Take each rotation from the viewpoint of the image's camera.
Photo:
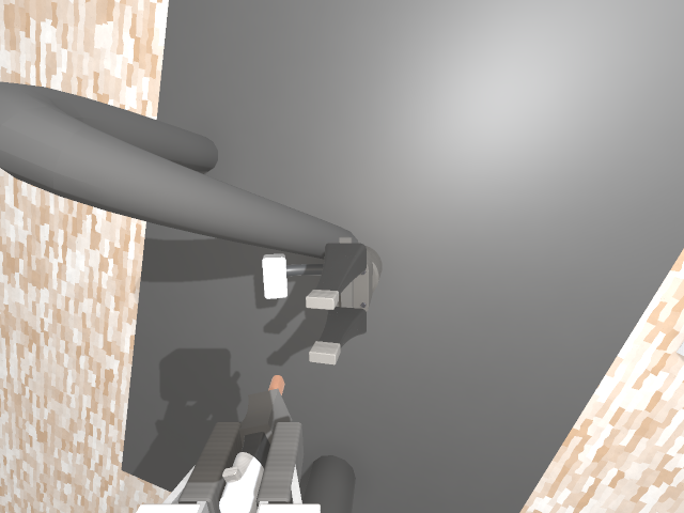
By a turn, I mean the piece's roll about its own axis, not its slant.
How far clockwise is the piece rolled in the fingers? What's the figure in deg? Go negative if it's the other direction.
-15.3
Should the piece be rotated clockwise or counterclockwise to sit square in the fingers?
clockwise
